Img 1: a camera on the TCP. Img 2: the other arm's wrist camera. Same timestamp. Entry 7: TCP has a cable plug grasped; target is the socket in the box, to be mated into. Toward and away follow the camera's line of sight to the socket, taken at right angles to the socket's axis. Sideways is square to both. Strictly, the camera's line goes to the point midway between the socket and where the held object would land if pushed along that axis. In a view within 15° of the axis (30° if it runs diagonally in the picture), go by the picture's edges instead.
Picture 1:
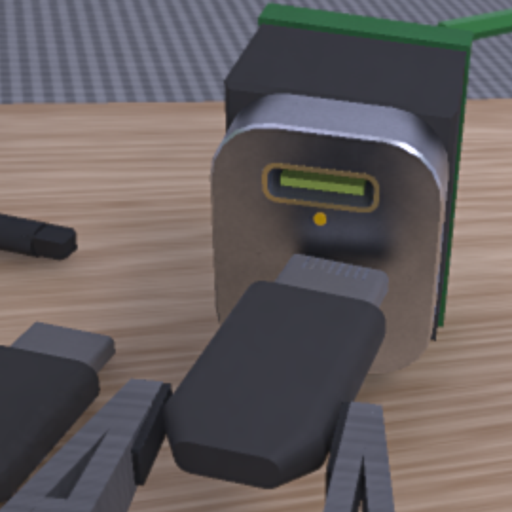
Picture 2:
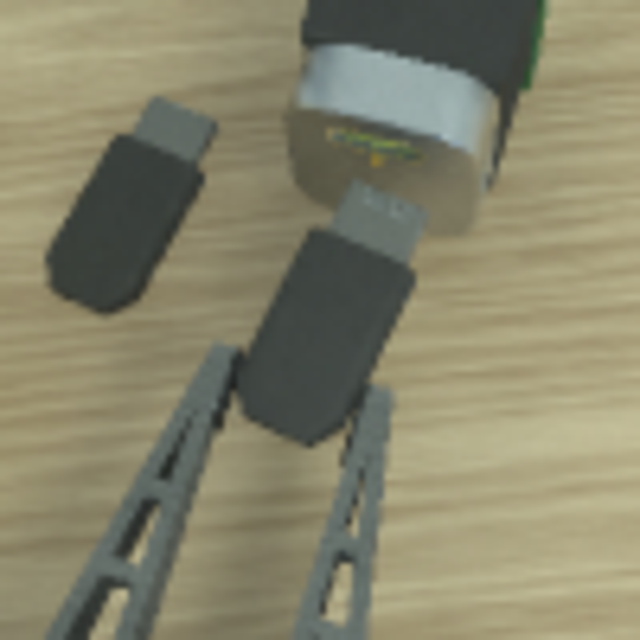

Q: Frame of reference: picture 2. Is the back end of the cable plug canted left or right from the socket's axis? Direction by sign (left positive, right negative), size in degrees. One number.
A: 8
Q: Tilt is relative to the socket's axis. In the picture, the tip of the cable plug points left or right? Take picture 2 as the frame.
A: right
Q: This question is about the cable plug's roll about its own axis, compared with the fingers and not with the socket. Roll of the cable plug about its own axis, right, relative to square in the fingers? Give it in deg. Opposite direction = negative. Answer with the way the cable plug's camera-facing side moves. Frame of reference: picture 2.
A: 0
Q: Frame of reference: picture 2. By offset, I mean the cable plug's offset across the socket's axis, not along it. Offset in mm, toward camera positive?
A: -12.4 mm
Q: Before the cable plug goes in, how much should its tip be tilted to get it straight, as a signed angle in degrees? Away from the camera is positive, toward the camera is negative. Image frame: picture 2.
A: +4°
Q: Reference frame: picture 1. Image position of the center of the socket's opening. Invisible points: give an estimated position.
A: [321, 188]
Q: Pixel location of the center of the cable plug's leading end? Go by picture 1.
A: [339, 273]
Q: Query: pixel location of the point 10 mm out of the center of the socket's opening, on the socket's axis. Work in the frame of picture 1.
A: [310, 215]
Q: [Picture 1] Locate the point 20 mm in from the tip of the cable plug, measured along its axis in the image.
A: [299, 341]
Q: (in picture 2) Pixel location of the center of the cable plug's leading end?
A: [390, 198]
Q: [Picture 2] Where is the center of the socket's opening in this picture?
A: [375, 145]
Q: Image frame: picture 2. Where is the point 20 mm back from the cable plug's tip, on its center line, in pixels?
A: [345, 291]
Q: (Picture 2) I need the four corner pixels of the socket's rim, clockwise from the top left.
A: [330, 127], [420, 150], [420, 162], [331, 140]
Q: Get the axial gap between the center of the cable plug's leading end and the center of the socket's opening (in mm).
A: 3.6
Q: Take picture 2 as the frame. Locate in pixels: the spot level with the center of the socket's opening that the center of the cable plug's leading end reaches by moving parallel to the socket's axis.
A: [396, 181]
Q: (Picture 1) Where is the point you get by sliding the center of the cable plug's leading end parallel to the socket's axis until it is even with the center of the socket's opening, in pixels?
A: [342, 263]
